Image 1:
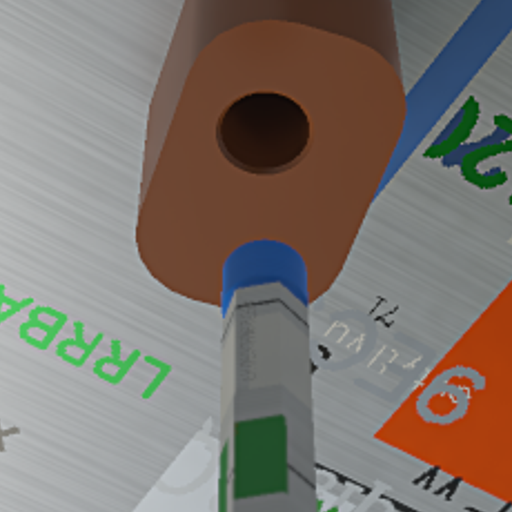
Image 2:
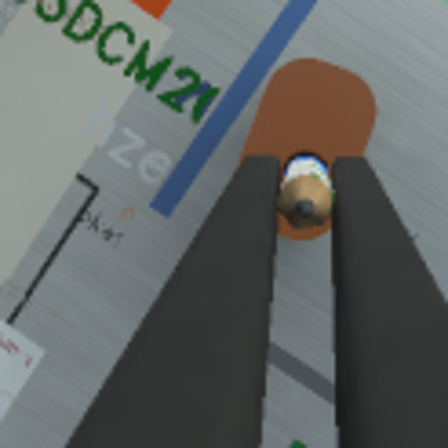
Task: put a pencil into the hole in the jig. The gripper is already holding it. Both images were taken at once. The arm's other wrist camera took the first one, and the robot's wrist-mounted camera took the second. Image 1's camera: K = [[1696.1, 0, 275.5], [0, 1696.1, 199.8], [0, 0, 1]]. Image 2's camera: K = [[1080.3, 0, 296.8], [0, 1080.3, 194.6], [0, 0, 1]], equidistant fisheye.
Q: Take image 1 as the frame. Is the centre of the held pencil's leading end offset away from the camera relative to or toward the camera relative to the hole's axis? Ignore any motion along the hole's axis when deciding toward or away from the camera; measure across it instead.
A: away
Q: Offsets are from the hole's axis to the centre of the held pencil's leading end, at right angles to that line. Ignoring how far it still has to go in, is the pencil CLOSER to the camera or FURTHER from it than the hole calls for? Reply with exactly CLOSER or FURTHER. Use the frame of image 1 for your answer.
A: FURTHER
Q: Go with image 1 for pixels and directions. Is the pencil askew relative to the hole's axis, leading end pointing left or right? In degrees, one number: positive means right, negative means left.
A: 0
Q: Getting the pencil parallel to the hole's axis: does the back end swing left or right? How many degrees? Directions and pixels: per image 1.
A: 0°
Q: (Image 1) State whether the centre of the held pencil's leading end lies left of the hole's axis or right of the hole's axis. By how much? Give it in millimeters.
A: 0.2 mm left
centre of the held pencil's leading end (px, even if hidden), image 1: (264, 269)
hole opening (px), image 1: (265, 133)
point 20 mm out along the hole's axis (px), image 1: (266, 223)
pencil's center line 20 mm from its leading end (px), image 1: (265, 384)
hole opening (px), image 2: (304, 175)
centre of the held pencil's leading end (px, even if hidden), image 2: (305, 178)
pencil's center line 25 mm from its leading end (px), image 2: (305, 184)
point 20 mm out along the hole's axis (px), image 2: (304, 179)
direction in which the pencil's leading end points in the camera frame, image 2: [0.01, -0.07, 1.00]
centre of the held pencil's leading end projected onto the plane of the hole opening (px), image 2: (305, 172)
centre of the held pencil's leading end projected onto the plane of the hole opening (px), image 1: (263, 138)
